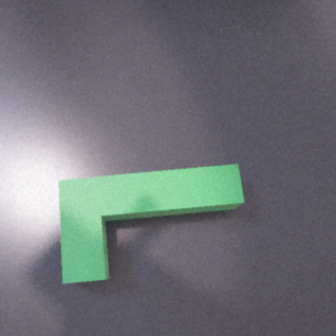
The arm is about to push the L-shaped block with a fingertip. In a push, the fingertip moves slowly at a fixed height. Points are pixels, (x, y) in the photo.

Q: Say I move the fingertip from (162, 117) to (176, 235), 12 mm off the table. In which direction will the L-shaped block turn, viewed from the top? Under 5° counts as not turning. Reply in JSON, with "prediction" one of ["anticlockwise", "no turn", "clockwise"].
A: {"prediction": "clockwise"}
